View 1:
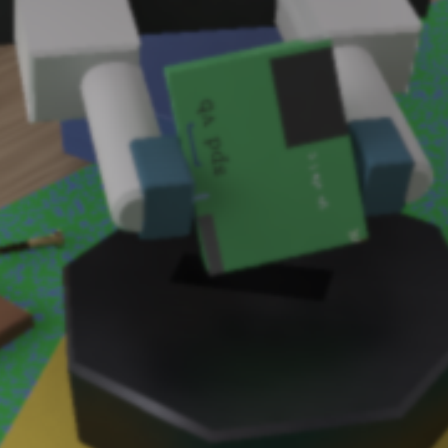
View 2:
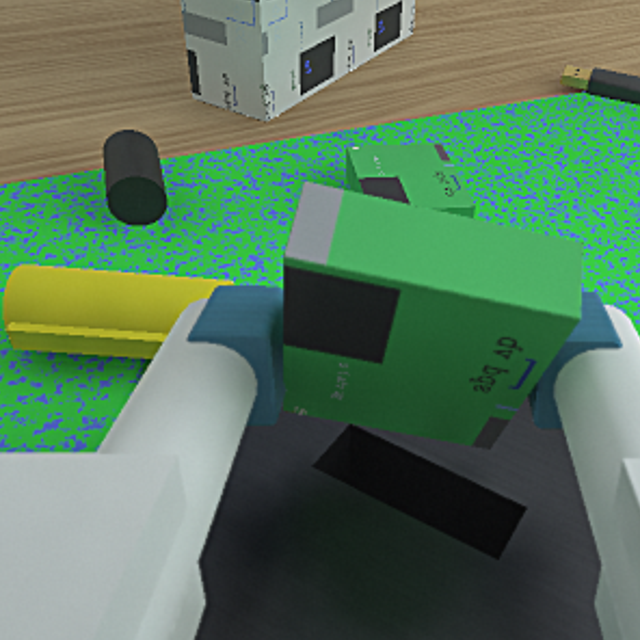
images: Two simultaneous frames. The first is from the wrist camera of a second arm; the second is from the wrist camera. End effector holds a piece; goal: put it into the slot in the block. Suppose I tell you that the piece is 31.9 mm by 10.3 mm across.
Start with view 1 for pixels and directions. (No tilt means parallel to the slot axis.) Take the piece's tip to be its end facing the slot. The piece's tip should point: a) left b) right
a

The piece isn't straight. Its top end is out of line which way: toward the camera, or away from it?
away

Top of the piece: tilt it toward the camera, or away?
Toward

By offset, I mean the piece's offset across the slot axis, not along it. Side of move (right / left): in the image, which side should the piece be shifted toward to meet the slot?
Left

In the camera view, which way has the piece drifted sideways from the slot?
To the right

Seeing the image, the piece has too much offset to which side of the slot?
The right

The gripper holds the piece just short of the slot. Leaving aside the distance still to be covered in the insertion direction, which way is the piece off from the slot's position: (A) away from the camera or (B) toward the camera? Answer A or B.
B
